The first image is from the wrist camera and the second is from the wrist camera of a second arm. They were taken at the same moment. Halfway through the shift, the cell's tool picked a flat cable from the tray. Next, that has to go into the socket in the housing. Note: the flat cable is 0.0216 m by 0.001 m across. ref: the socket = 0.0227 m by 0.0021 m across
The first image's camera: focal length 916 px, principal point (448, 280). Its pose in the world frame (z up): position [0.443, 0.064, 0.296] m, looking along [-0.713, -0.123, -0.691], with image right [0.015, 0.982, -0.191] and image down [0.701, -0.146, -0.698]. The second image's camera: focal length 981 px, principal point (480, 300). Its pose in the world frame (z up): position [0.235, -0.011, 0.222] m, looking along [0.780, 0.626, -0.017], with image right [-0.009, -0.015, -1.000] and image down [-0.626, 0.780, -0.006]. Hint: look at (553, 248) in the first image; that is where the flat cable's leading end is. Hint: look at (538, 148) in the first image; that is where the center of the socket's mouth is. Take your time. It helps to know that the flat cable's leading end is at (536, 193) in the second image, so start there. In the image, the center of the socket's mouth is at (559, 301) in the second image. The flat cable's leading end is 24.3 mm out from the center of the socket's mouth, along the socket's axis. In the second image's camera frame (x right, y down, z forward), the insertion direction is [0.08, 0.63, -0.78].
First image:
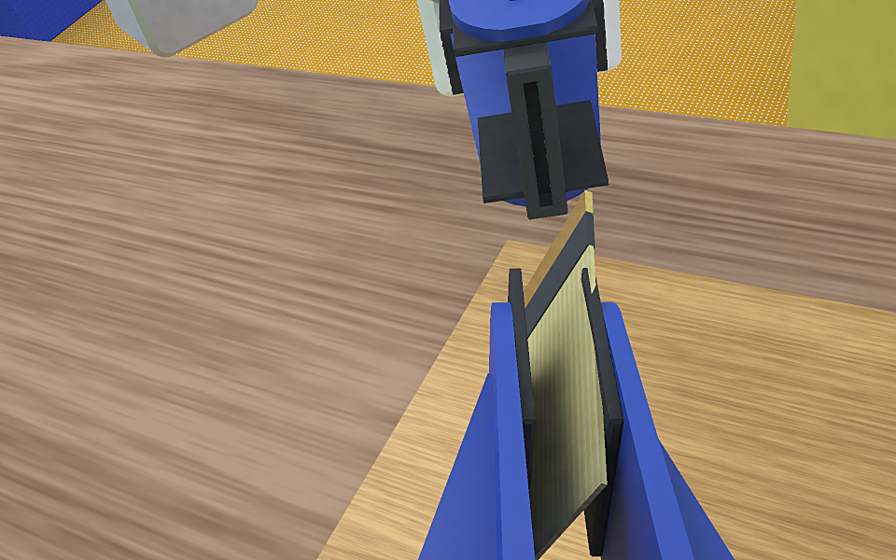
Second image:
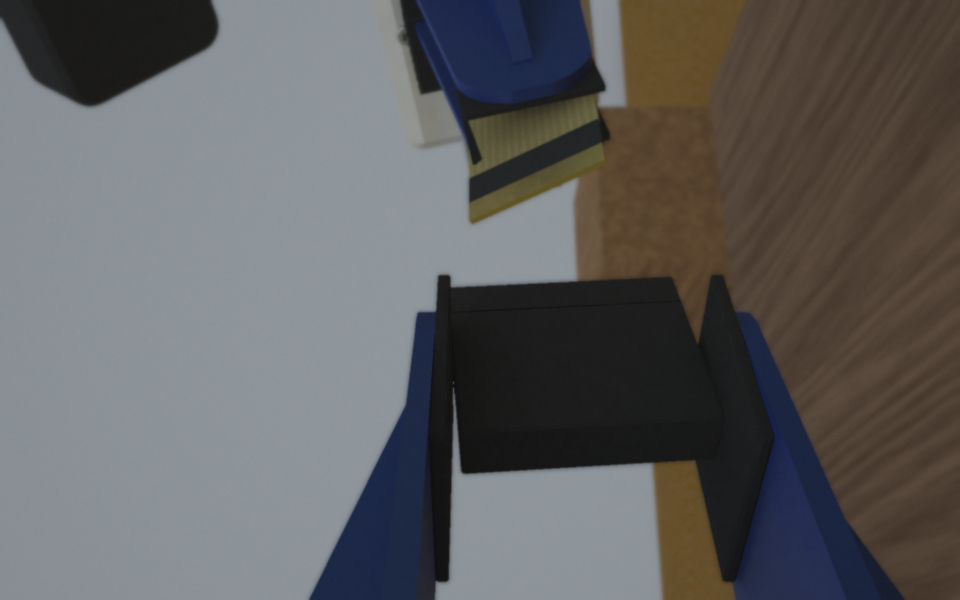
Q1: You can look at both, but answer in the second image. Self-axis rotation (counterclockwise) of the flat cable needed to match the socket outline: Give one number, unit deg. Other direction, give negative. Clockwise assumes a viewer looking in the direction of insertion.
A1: 30
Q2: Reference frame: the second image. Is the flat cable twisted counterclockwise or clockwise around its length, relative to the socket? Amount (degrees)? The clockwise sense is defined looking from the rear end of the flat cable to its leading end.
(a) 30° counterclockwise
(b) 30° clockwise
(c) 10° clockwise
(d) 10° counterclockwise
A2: b
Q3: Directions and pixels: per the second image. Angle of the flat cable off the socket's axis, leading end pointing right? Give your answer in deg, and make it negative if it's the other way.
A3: -5
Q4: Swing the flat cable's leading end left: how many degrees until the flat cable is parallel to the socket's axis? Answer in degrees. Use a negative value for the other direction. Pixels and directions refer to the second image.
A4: -5
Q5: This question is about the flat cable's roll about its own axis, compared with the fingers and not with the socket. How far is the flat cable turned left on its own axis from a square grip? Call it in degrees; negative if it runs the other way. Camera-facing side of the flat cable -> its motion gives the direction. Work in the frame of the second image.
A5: 20
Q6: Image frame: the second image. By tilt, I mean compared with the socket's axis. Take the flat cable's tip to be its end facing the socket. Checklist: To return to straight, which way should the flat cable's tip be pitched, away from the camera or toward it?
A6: The tip should be pitched 4° toward the camera.
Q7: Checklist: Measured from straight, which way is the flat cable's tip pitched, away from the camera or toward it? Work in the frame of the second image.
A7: The tip is pitched 4° away from the camera.
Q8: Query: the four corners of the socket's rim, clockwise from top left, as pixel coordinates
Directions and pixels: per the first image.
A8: (523, 84), (537, 82), (553, 206), (540, 208)
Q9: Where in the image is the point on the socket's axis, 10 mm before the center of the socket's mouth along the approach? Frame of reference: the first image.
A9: (544, 186)
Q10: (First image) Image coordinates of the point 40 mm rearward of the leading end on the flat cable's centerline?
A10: (556, 515)
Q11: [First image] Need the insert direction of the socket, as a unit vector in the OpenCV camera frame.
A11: [0.00, -0.65, 0.76]
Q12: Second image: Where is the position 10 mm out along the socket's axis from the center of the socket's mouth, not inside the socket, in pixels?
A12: (548, 252)
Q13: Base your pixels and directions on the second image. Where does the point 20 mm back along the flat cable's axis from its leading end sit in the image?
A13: (529, 114)
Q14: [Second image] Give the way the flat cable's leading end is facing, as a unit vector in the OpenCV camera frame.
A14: [0.01, 0.69, -0.72]
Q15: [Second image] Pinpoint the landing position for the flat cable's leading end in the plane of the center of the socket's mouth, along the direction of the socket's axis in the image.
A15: (561, 300)
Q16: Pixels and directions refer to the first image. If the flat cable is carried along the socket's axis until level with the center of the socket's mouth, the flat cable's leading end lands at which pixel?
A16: (539, 149)
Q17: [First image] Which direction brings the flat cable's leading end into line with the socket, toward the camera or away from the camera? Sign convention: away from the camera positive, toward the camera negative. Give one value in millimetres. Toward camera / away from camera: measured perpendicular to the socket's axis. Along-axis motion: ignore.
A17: -0.2
